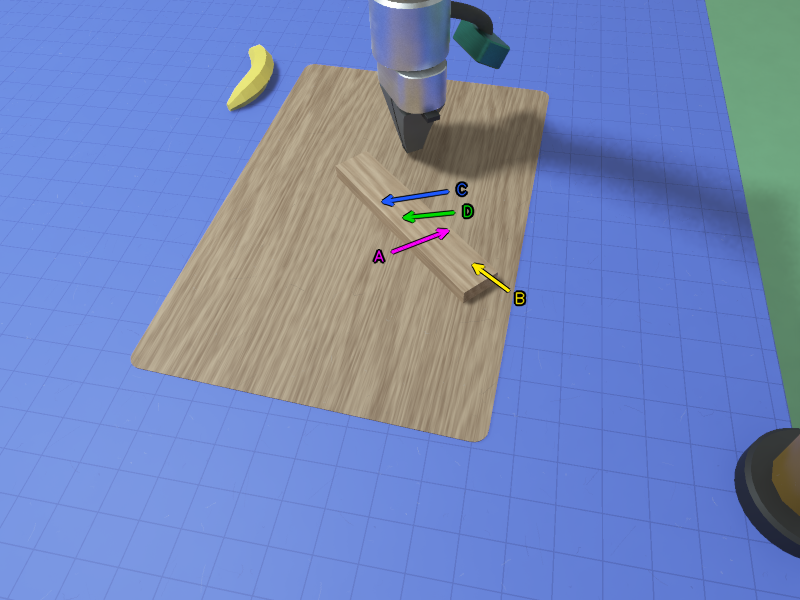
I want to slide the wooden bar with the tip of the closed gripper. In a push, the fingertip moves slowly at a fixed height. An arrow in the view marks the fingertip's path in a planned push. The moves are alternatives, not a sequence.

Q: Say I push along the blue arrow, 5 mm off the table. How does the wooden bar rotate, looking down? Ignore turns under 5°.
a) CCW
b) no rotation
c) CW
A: a

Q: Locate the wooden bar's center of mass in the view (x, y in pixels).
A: (410, 220)

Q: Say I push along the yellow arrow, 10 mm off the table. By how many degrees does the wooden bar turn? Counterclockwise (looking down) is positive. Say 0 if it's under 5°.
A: 0
